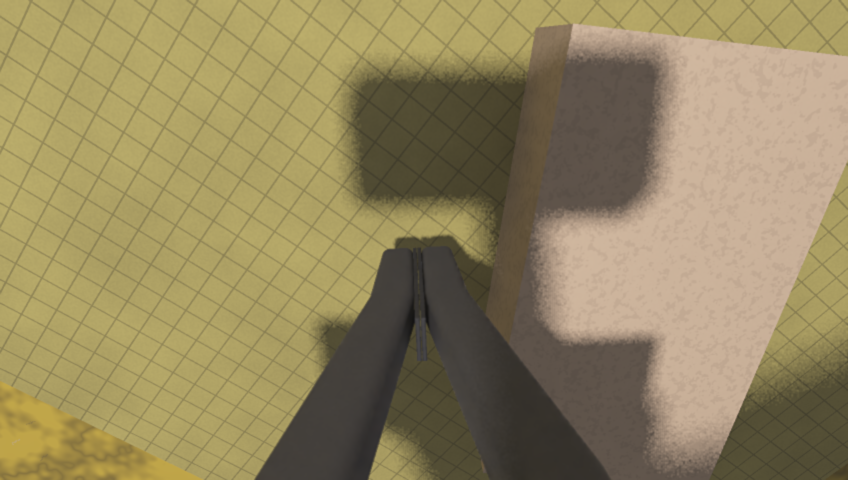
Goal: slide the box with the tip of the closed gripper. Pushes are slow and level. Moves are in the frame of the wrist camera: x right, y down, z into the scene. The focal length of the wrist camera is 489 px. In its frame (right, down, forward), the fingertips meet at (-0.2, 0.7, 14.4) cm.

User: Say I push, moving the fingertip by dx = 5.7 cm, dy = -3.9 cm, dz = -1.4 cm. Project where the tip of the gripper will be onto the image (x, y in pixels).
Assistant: (631, 120)

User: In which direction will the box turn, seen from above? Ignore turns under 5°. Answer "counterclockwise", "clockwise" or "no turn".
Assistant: clockwise

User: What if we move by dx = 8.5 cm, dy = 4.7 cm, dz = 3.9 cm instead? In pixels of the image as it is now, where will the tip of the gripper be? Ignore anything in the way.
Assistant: (645, 385)

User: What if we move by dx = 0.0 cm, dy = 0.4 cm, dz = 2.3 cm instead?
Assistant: (418, 272)
